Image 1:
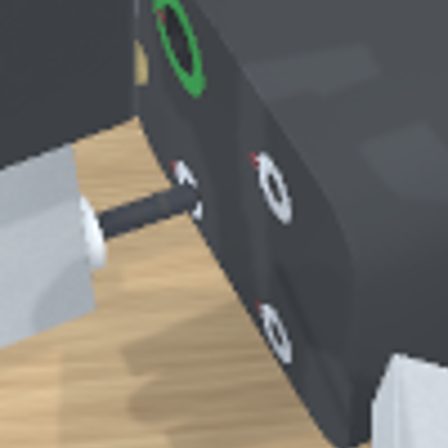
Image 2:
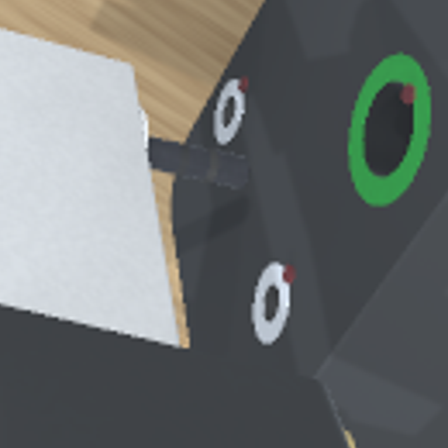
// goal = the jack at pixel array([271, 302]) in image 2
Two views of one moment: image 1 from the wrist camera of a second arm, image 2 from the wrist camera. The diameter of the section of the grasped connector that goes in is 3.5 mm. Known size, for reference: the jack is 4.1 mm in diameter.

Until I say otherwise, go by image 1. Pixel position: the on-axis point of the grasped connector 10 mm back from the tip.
(121, 219)

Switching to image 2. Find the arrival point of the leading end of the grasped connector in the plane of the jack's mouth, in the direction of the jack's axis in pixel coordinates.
(294, 185)

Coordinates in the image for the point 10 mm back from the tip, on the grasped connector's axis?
(163, 155)

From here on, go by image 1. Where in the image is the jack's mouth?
(274, 188)

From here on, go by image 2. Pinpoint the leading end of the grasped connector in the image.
(245, 173)

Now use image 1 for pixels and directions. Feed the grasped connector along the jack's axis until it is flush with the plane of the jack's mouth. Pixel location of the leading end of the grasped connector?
(240, 177)

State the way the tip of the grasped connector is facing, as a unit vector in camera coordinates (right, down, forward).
[0.86, -0.31, 0.40]

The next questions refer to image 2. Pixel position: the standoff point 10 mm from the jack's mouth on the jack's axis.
(188, 282)

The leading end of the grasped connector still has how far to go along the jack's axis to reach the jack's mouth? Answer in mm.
6 mm

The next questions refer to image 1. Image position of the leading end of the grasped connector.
(196, 194)

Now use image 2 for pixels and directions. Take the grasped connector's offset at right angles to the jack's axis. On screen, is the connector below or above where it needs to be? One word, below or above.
above

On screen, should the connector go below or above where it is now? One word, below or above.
below

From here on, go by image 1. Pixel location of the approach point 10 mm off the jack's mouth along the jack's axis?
(196, 218)

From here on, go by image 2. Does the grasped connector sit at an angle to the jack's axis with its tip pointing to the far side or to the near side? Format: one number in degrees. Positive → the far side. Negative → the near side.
+2.6

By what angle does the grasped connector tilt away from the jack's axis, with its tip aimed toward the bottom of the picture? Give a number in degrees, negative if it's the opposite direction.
-2.6
